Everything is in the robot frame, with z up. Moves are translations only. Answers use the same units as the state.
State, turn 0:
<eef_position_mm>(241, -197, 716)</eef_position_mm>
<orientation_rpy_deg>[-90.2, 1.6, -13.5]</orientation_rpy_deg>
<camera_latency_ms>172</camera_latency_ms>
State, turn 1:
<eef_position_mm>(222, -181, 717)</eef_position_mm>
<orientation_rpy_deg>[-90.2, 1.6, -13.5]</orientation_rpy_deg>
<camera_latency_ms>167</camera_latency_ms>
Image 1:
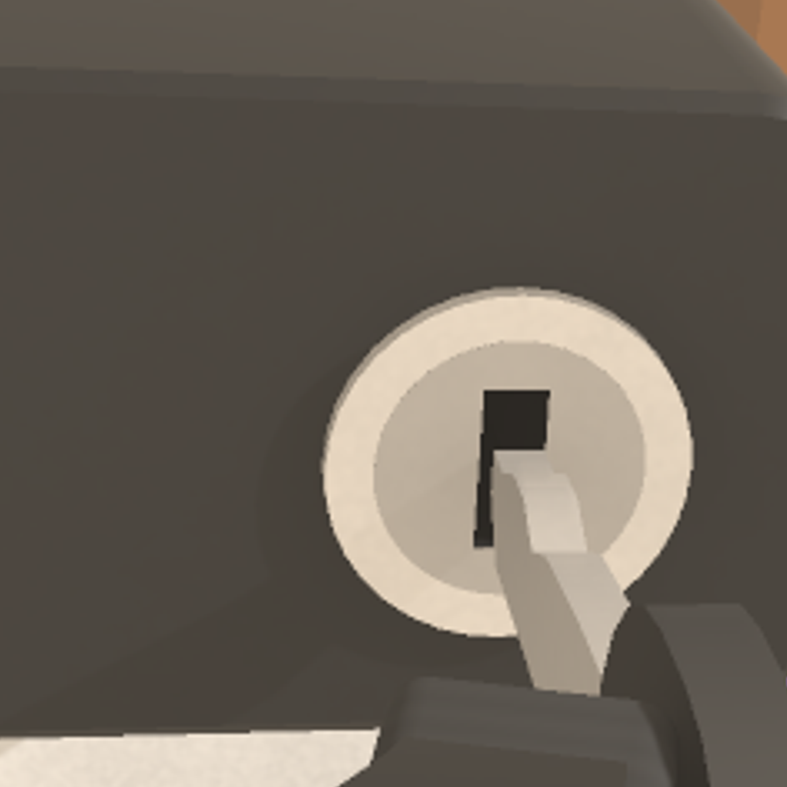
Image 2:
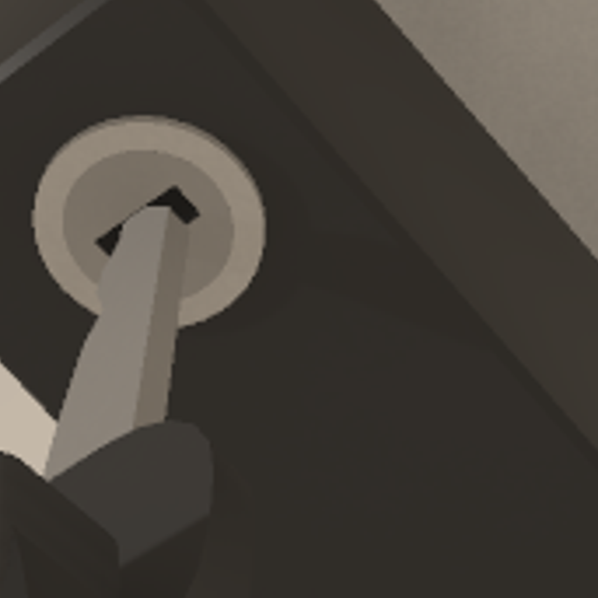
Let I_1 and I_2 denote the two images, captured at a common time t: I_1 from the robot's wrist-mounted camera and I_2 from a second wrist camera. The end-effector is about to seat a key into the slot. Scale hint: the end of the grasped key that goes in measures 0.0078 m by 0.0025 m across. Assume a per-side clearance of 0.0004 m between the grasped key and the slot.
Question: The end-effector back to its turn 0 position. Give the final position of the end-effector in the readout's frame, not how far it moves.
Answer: (241, -197, 716)
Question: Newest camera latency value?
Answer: 167 ms
